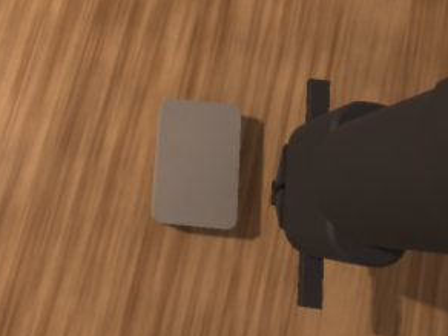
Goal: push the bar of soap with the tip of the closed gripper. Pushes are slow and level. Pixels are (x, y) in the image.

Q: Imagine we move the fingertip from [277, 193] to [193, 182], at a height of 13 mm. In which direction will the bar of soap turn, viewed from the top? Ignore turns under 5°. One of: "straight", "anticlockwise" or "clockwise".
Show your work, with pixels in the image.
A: In the image, it goes mostly left.
The center of mass is at [195, 164].
The push's line passes below the center of mass.
Pushing left, below the center of mass, turns it clockwise.
Answer: clockwise
